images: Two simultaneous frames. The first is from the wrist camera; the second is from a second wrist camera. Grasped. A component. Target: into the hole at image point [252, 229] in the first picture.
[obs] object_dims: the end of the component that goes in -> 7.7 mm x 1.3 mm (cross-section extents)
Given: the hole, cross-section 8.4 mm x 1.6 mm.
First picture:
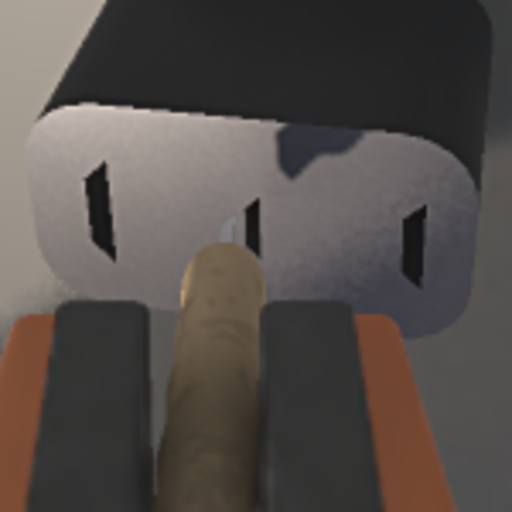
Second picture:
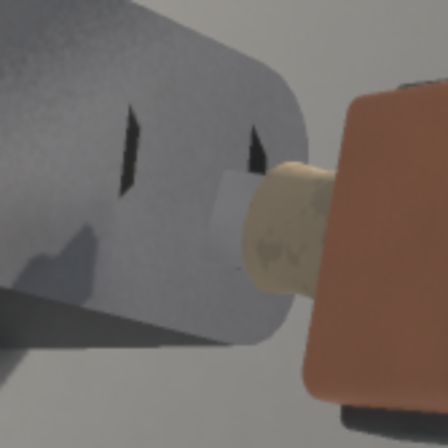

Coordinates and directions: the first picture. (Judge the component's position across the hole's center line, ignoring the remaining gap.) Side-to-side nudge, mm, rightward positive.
2 mm

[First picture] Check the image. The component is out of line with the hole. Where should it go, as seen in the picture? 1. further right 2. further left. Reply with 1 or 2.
1

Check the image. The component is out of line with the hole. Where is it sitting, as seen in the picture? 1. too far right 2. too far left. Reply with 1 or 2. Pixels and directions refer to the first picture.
2

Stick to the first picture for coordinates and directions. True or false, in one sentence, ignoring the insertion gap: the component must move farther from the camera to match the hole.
True, it must move farther from the camera.

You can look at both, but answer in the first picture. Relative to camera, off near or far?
Near

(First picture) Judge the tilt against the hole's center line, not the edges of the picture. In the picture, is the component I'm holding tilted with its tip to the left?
Yes

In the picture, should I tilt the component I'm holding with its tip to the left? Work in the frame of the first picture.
No

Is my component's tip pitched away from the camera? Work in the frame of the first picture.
Yes.
